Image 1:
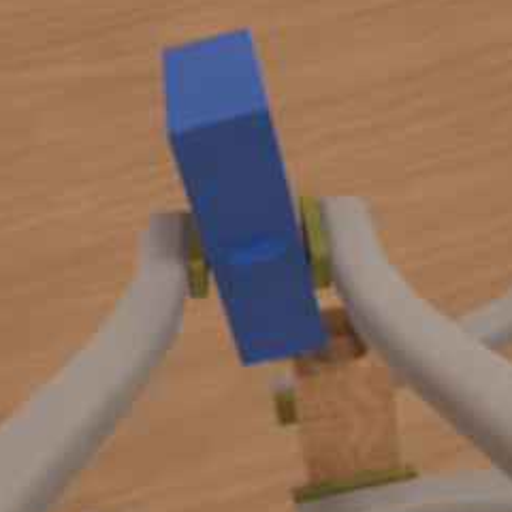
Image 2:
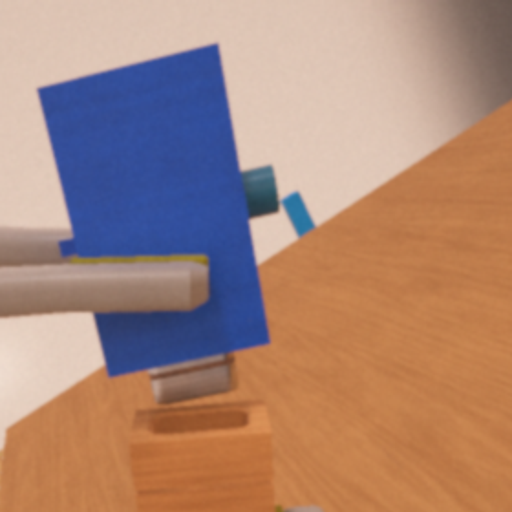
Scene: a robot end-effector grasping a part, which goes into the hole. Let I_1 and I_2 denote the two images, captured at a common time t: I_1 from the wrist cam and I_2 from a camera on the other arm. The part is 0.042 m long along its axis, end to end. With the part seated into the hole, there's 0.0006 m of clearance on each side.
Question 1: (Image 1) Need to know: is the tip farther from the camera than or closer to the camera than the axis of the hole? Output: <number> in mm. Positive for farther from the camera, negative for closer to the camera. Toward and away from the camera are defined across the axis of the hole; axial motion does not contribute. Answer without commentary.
-0.6

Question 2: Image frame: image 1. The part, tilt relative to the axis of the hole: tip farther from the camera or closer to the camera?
farther

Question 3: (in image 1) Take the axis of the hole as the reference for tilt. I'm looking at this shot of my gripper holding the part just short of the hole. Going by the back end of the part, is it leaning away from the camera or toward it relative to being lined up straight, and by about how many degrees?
Toward the camera, 7.3°

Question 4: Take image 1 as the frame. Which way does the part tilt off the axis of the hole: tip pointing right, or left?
right

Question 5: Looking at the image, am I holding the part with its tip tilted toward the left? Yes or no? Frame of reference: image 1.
No

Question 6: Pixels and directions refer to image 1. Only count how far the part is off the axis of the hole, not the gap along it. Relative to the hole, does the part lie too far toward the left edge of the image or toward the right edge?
It lies too far toward the left edge.

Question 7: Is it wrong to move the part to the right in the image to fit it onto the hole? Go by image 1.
No

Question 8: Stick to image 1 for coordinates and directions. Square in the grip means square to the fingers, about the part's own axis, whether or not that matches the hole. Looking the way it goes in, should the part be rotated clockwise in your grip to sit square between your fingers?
Yes

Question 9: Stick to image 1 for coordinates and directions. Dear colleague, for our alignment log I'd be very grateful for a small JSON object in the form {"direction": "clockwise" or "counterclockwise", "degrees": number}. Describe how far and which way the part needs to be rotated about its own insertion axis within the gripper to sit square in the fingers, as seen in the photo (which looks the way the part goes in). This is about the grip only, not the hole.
{"direction": "clockwise", "degrees": 3.5}
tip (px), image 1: [283, 332]
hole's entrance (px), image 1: [333, 332]
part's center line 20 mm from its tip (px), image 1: [251, 222]
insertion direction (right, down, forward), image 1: [0.14, 0.87, 0.47]
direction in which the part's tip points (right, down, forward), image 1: [0.24, 0.79, 0.57]
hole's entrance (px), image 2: [199, 420]
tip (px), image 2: [197, 393]
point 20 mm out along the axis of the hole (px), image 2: [186, 270]
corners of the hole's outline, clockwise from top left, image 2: [152, 414], [246, 406], [250, 426], [149, 434]
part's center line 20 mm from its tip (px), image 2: [168, 251]
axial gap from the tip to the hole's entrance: 1.4 mm
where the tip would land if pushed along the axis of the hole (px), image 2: [198, 403]
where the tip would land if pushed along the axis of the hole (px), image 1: [284, 340]
